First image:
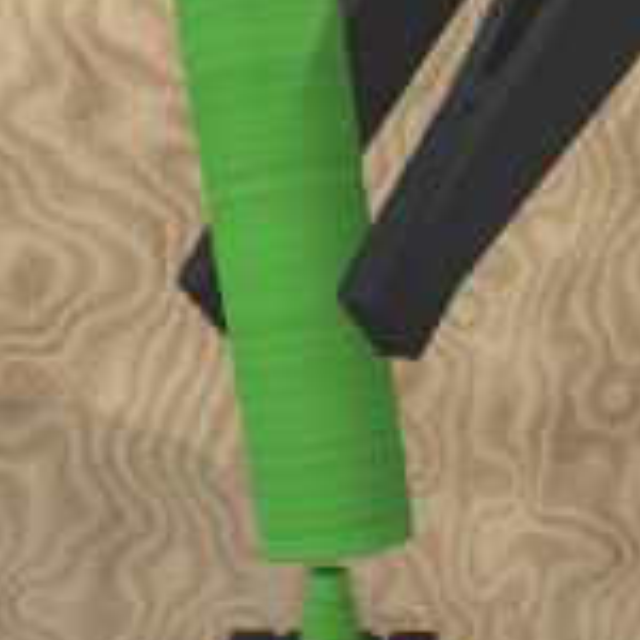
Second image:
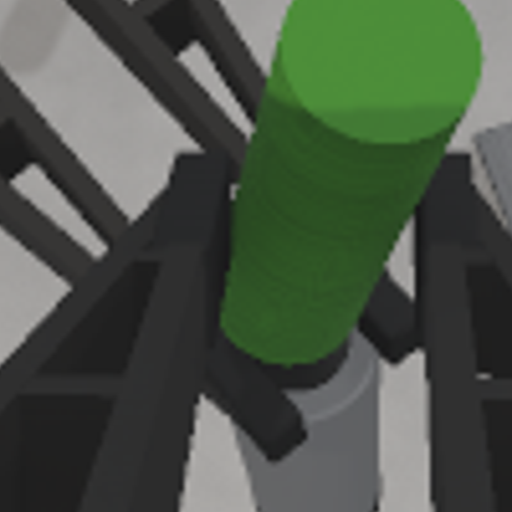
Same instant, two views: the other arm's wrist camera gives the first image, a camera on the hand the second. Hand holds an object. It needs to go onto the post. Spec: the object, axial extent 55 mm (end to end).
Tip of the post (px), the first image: (329, 570)
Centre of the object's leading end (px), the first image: (339, 546)
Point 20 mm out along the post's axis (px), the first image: (328, 367)
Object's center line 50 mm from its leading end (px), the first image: (259, 18)
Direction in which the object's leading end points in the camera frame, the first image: [0.15, 0.96, 0.22]
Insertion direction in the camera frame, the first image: [0.00, 0.95, 0.31]
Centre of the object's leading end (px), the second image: (285, 293)
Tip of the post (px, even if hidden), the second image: (287, 286)
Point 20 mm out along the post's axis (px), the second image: (277, 219)
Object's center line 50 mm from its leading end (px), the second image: (370, 80)
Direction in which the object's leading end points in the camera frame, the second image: [-0.14, 0.37, 0.92]
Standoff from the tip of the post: 2.1 mm
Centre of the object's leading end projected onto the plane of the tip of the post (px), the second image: (286, 300)
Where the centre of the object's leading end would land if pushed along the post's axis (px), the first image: (339, 567)

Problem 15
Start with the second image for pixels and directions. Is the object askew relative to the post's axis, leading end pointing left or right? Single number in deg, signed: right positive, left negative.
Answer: -10

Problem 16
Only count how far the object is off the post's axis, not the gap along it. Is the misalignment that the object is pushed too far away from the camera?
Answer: No

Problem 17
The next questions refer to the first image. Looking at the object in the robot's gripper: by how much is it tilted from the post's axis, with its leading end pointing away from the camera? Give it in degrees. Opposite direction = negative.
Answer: -6
